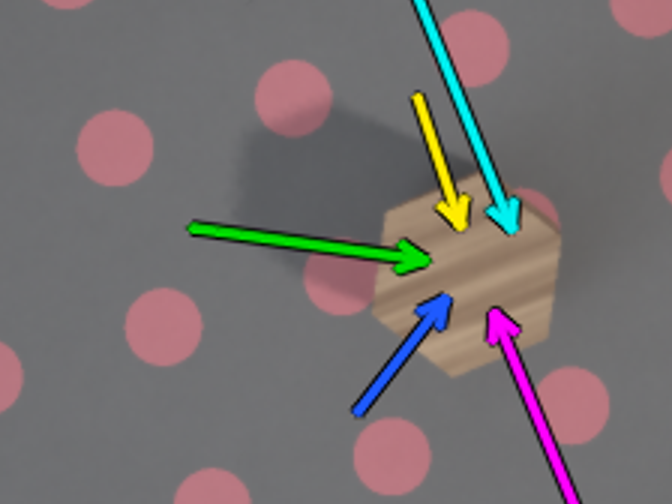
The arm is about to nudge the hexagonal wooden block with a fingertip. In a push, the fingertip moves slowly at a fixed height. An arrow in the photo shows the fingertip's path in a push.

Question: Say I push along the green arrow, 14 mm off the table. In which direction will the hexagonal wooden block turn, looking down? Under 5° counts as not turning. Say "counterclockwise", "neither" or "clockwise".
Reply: neither
